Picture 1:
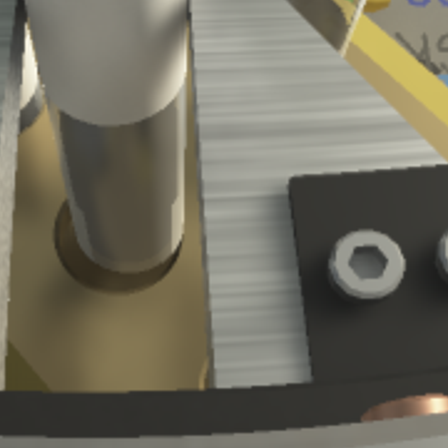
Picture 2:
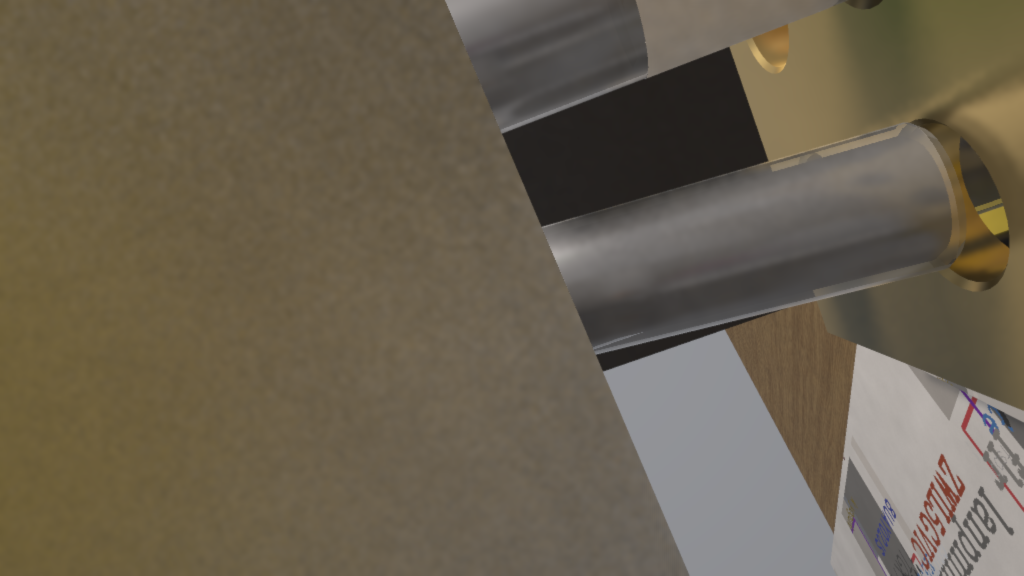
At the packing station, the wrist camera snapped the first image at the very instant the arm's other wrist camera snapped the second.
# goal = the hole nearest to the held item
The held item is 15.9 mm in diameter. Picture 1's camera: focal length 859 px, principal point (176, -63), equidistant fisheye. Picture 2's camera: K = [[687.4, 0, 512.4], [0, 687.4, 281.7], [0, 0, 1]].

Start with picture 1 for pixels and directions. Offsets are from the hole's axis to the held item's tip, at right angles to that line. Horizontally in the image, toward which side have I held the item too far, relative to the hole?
The right.

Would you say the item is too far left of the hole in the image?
No

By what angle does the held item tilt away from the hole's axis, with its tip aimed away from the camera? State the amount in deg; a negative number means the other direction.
-8.2

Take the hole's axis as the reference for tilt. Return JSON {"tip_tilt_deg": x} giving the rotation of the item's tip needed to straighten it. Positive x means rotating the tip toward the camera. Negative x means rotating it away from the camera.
{"tip_tilt_deg": -8.2}

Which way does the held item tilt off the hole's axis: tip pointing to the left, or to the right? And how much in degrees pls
Right, 0.8°

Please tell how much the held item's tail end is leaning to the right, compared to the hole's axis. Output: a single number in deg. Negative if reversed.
-0.8

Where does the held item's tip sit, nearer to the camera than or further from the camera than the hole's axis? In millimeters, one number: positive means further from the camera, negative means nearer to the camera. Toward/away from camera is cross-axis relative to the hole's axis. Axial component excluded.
0.6
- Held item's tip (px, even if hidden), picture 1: (129, 226)
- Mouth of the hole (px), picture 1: (118, 233)
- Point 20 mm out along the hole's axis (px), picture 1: (113, 187)
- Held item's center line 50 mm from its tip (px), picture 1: (107, 8)
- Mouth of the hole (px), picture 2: (944, 206)
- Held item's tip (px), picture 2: (931, 193)
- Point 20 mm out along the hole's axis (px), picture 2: (759, 271)
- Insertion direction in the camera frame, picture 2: [0.94, -0.34, -0.09]
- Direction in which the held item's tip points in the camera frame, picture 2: [0.94, -0.26, -0.21]
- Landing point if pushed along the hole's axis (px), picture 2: (942, 190)
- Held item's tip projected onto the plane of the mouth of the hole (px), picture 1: (129, 228)

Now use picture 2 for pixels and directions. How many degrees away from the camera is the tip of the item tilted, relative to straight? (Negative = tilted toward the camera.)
-6.5°

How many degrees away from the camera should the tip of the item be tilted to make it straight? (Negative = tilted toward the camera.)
6.5°
